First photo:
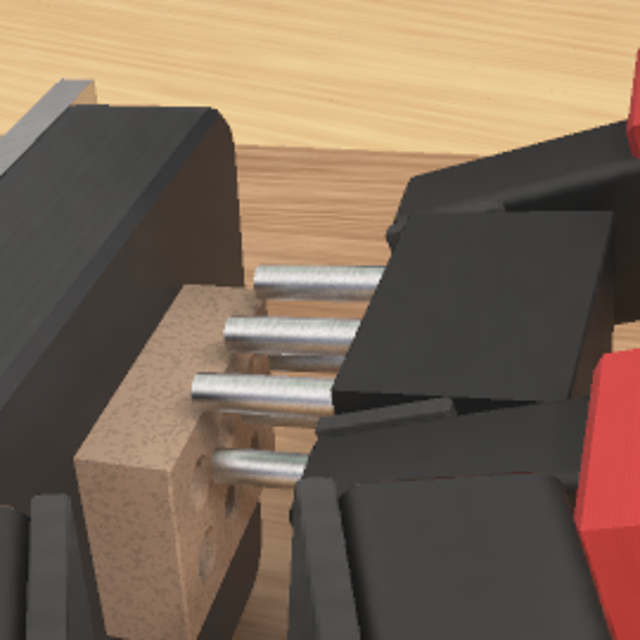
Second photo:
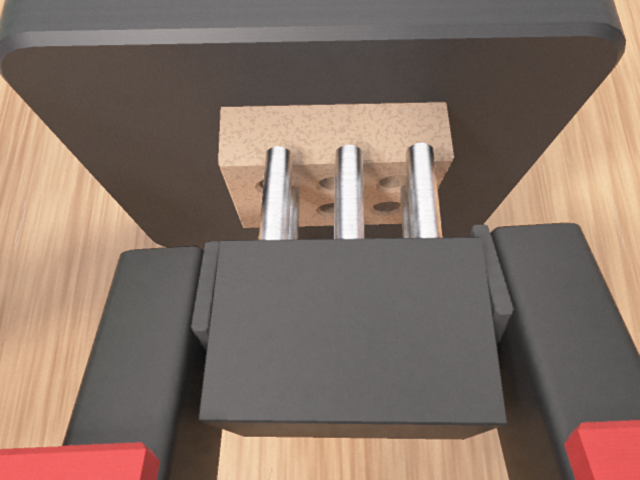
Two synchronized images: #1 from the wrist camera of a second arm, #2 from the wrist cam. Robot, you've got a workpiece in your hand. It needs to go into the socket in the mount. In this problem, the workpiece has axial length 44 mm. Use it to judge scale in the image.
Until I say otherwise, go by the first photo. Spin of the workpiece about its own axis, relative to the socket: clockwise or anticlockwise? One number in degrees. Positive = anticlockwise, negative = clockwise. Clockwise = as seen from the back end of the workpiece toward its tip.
4.2
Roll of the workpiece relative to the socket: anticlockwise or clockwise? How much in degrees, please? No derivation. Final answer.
Anticlockwise, 4.2°
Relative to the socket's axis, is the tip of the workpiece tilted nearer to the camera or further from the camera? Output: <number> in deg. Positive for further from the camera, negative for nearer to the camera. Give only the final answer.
5.6
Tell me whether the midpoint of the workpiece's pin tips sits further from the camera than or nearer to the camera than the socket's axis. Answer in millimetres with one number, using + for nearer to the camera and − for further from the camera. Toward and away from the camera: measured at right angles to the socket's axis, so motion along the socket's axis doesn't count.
6.7
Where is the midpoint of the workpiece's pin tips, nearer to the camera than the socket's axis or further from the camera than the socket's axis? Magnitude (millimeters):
Nearer, 6.7 mm
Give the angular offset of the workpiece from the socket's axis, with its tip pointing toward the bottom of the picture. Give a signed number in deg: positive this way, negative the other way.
2.5
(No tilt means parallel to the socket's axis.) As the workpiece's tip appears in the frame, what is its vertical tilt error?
Tip tilted down
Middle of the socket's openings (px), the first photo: (230, 465)
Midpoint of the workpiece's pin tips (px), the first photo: (239, 371)
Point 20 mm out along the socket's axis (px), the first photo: (374, 483)
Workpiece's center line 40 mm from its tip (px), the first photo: (556, 386)
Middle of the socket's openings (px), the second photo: (334, 198)
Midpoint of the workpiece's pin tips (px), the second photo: (349, 172)
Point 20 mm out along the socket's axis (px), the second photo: (338, 291)
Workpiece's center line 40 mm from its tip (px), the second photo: (350, 401)
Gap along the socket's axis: 1.5 mm
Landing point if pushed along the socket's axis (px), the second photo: (348, 165)
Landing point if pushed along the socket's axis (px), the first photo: (228, 370)
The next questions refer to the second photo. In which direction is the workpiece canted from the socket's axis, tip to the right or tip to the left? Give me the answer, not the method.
Right
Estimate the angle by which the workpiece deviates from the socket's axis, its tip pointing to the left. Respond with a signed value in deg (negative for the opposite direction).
-2.5
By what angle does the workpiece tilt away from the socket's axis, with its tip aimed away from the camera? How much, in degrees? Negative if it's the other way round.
5.6
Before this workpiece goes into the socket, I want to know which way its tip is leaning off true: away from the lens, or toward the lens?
Away from the lens
